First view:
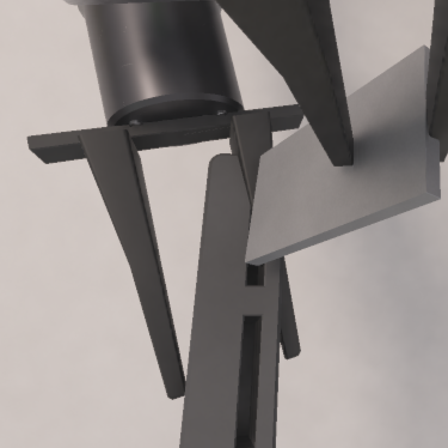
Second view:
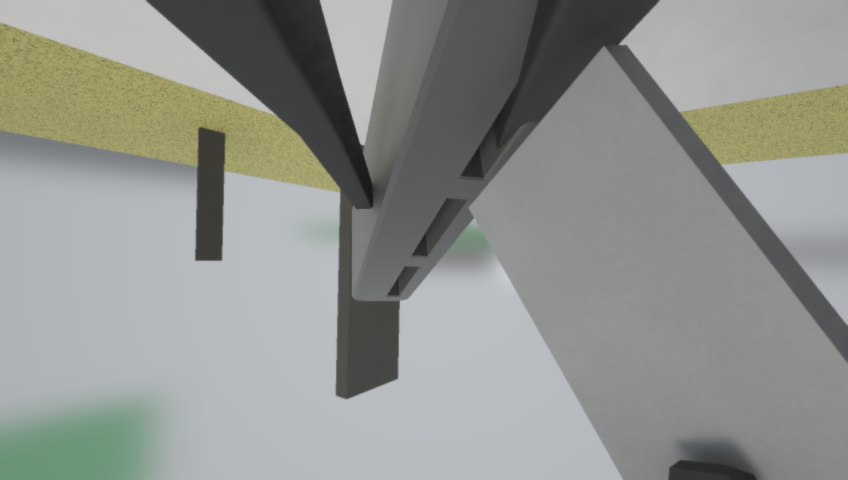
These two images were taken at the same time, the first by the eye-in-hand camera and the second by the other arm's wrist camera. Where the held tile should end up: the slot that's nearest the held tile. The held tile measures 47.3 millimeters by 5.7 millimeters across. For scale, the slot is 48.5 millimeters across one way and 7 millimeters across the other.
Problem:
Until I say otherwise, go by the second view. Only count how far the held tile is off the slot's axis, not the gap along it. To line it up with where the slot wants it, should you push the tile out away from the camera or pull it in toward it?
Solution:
Push out
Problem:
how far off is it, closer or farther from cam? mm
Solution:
closer, 5.1 mm
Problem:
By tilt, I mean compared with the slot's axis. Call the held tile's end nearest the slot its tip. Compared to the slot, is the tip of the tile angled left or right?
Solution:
Left.
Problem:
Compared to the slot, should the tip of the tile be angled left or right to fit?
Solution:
Right.
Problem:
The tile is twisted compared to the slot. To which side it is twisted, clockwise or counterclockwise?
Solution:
Clockwise
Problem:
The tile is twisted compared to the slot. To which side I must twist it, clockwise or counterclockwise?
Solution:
Counterclockwise
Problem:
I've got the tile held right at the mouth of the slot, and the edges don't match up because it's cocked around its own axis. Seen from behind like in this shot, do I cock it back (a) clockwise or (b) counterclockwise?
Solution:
b
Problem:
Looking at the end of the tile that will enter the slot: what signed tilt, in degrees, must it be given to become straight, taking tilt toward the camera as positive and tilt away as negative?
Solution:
-13.7°
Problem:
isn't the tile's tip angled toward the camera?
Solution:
yes
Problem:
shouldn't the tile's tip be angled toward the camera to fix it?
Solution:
no
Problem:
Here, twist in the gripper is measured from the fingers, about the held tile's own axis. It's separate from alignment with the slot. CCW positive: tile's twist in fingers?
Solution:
-4.5°
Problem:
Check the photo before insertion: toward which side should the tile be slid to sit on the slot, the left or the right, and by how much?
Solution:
The left, 2.3 mm
